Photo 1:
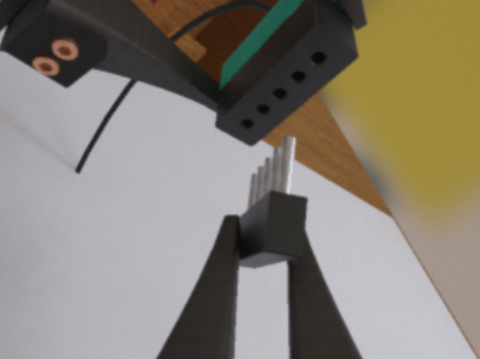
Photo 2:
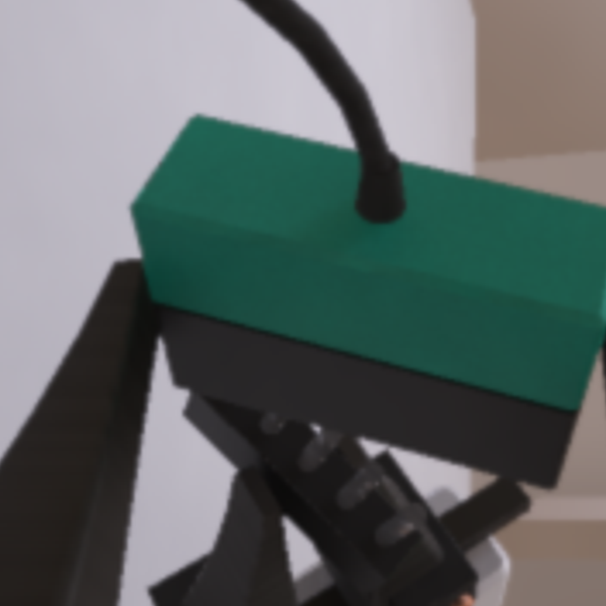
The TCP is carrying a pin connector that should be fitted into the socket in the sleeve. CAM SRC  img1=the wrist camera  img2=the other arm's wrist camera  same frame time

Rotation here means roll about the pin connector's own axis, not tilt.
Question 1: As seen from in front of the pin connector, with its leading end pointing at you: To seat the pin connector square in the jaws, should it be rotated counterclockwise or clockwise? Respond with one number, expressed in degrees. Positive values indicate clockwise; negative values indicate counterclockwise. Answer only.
17
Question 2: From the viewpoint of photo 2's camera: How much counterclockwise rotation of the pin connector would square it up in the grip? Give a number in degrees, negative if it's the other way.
-17
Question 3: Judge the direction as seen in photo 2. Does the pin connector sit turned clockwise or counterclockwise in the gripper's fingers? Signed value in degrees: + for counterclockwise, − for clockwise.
17
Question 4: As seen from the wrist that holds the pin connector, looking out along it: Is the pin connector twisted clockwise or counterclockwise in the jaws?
Clockwise
